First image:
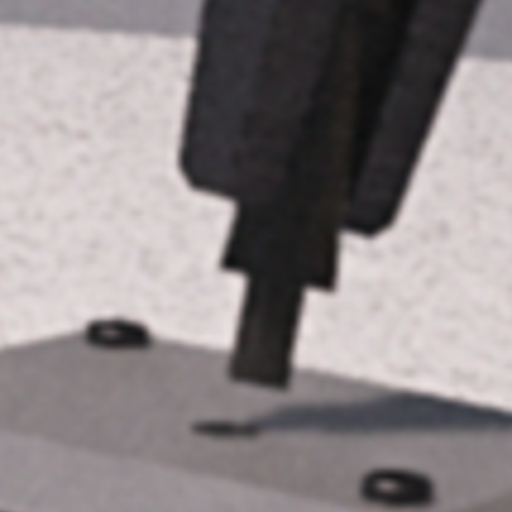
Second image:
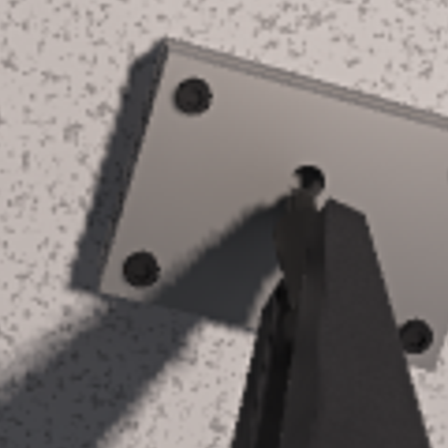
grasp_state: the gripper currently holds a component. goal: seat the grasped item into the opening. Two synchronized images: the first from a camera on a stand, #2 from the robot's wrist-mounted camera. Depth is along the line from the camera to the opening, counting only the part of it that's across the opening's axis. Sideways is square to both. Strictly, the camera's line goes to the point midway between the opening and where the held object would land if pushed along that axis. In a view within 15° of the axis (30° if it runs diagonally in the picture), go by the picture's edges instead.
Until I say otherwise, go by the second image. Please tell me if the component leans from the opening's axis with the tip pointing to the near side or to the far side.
near side
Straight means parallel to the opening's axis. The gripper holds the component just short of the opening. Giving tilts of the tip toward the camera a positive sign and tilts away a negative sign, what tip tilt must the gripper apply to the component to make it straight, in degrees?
-10.8°
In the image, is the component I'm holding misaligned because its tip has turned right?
Yes
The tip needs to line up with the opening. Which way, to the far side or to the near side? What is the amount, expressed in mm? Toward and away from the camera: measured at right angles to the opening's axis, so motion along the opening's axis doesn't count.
2 mm to the near side
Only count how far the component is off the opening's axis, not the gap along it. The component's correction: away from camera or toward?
Toward the camera.
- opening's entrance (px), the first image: [227, 430]
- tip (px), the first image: [256, 386]
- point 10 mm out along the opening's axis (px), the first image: [233, 312]
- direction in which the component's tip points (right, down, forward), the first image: [-0.20, 0.98, 0.05]
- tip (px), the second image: [301, 206]
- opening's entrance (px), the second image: [307, 182]
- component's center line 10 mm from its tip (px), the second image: [306, 240]
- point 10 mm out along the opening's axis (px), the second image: [317, 200]
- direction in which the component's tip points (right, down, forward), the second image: [-0.08, -0.44, 0.89]
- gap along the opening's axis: 3 mm
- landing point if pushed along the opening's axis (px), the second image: [297, 199]
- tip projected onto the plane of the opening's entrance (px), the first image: [254, 425]
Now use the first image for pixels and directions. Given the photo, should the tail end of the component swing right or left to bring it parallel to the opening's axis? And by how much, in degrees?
7.7 degrees left
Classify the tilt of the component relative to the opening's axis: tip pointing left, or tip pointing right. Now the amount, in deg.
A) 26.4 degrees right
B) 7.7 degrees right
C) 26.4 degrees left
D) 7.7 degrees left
D
